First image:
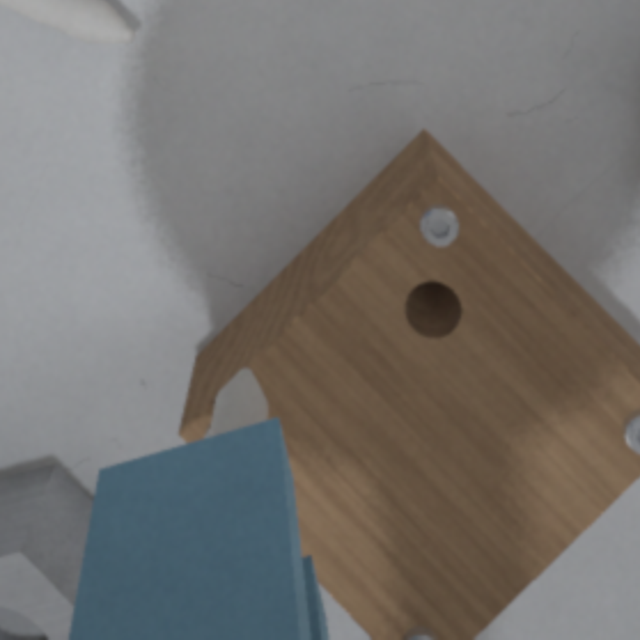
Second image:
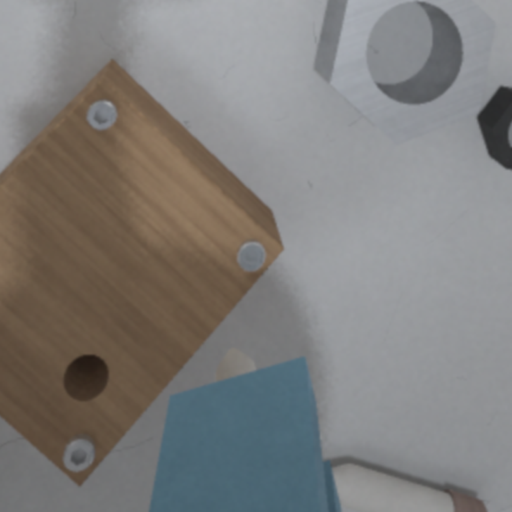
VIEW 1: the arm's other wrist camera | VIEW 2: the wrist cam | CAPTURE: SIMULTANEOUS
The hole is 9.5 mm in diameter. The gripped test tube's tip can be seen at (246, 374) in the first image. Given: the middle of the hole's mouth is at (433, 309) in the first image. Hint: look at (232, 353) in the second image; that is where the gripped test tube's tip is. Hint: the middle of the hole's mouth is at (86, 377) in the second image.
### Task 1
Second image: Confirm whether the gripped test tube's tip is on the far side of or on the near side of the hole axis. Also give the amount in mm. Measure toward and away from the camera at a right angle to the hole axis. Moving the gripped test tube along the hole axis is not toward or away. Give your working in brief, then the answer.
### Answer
The second image: leading end at (232, 353), hole at (86, 377)
The first image: leading end at (246, 374), hole at (433, 309)
Let g be the gap along the axis, d the offset away from the second image's camera, and s the offset to the right in the second image
s ≈ 30.6 mm
In the second image it looks -5.9 mm out along the axis: 0.53 g + 0.84 d - 0.13 s = -5.9
In the first image it looks 4.4 mm out along the axis: 0.5 g - 0.84 d - 0.2 s = 4.4
Solving: g = 8.3 mm, d = -7.6 mm
Answer: 7.6 mm to the near side
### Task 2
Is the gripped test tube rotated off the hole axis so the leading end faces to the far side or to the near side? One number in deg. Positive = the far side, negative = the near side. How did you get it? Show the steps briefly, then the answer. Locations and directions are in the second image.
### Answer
If it were straight, the gripped test tube would be seen about 32° from end-on
It's seen about 29° from end-on
Its back end leans 32 - 29 = 3° to the near side, so its leading end points to the far side
Answer: 3
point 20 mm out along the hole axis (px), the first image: (449, 390)
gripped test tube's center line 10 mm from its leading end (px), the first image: (239, 420)
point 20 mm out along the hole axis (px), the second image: (71, 449)
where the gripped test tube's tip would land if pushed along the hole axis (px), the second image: (229, 330)
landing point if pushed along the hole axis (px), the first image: (250, 342)
